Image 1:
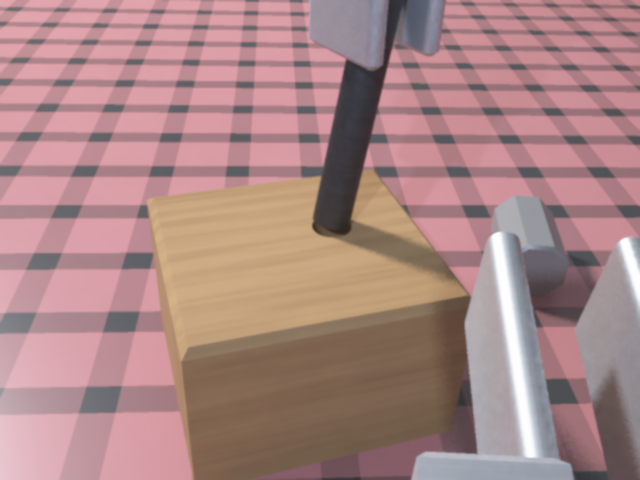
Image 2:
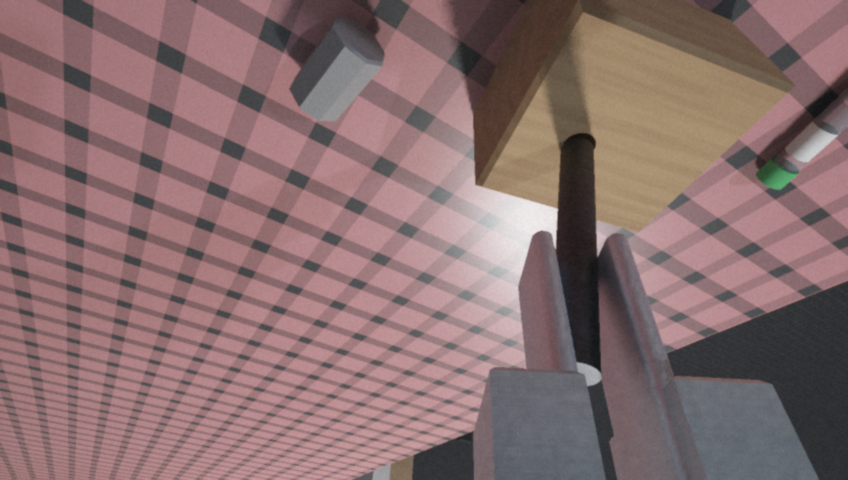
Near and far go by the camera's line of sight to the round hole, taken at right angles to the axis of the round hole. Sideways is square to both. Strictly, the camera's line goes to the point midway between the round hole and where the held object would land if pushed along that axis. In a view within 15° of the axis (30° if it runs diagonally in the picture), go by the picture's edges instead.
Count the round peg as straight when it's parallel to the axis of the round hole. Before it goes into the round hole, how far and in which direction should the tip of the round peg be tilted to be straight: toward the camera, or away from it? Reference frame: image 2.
5° toward the camera
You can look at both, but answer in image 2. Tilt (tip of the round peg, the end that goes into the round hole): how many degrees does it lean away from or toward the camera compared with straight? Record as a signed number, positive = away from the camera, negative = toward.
5°
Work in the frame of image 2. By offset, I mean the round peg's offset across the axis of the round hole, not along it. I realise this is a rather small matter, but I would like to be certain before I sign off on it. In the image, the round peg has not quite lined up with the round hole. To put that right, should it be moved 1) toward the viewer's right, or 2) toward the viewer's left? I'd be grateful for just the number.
1
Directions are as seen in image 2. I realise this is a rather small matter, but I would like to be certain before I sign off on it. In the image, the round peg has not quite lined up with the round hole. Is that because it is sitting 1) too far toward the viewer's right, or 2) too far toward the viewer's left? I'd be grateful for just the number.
2
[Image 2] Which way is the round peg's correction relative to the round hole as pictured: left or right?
Right
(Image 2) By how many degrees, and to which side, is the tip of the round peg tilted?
9° to the right
